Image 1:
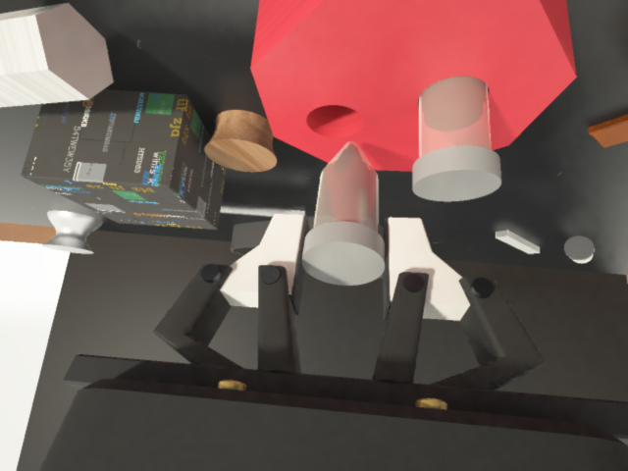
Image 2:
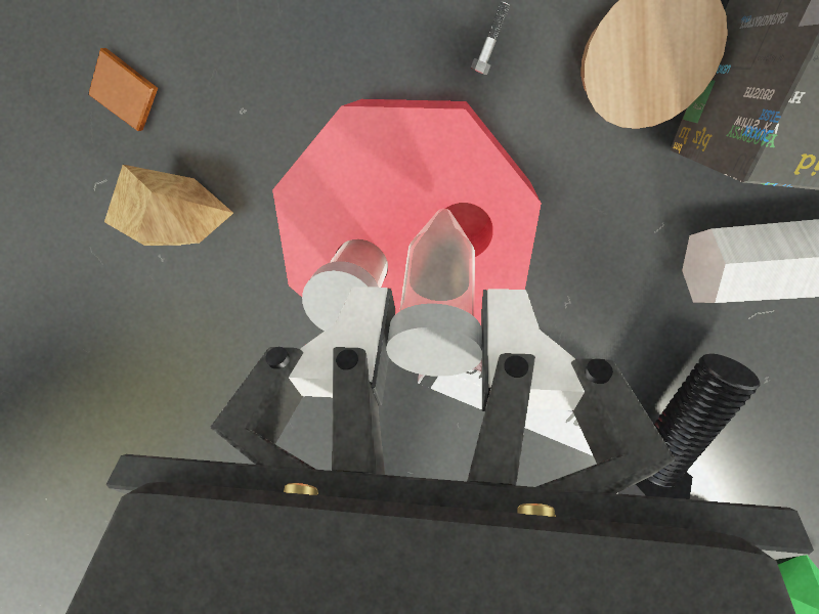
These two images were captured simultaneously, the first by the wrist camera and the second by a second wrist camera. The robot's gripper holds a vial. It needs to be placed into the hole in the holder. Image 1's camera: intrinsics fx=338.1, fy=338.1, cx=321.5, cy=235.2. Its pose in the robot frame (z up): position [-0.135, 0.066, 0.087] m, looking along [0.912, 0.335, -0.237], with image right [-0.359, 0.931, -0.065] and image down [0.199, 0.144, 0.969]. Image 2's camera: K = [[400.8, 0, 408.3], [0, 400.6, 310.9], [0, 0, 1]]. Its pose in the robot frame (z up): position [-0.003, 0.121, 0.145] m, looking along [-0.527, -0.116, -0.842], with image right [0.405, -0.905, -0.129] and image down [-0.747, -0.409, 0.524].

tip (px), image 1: (351, 146)
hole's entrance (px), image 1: (334, 122)
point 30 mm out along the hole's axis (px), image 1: (329, 210)
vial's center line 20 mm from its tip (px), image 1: (348, 189)
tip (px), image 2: (443, 214)
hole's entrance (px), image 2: (462, 232)
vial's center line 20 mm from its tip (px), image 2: (440, 264)
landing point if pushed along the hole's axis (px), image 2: (444, 209)
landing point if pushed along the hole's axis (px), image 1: (352, 134)

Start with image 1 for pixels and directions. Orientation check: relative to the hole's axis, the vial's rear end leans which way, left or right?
left

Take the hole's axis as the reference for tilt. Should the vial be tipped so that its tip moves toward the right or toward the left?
Its tip should move toward the left.

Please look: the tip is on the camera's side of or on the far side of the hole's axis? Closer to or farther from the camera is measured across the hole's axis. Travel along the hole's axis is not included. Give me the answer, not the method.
far side

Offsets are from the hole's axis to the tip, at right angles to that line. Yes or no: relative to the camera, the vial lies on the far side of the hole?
Yes

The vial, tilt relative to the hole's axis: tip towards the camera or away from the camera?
away

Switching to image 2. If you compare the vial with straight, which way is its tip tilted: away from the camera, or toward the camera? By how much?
Toward the camera, 22 degrees

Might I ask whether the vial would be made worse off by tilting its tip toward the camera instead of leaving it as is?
Yes
